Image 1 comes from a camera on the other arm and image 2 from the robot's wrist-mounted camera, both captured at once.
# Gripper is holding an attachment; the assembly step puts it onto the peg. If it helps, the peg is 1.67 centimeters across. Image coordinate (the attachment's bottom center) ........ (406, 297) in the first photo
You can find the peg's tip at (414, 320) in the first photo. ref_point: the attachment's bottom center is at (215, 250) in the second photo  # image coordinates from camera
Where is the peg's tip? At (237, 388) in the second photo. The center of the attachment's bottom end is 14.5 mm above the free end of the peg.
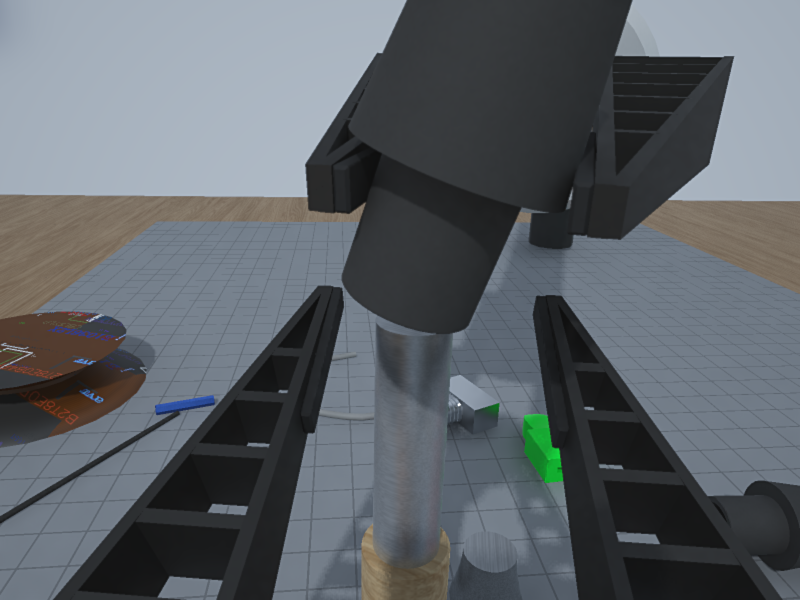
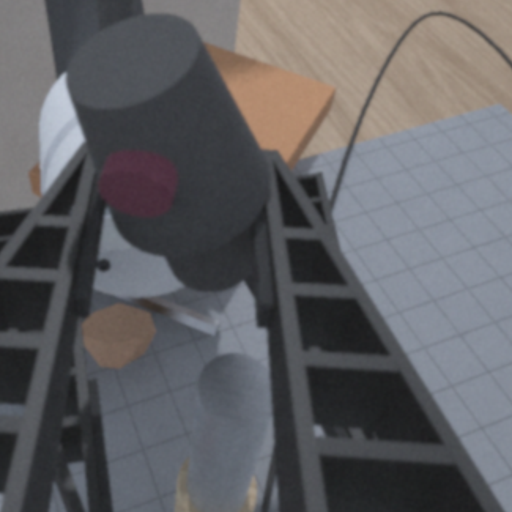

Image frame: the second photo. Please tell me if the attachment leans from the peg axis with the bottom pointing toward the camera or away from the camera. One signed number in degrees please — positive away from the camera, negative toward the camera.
5
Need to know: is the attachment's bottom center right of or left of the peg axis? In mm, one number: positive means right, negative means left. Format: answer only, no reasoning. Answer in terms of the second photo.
-9.2
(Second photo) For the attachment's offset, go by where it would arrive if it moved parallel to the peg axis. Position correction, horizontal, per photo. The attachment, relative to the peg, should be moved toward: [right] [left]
Right
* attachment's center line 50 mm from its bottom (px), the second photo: (144, 89)
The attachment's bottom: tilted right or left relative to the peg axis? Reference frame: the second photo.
right
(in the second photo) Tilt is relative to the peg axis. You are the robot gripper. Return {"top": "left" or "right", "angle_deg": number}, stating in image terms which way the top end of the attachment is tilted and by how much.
{"top": "left", "angle_deg": 18}
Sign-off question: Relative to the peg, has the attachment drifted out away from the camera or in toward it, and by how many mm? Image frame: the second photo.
Out away from the camera, 24.4 mm
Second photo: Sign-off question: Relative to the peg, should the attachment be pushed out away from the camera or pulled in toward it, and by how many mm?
In toward the camera, 24.4 mm
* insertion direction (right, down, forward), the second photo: [0.02, 0.70, 0.72]
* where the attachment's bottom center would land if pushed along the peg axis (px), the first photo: (403, 377)
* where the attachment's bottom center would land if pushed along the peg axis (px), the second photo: (211, 286)
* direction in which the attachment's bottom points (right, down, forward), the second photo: [0.33, 0.66, 0.68]
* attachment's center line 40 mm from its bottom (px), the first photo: (506, 41)
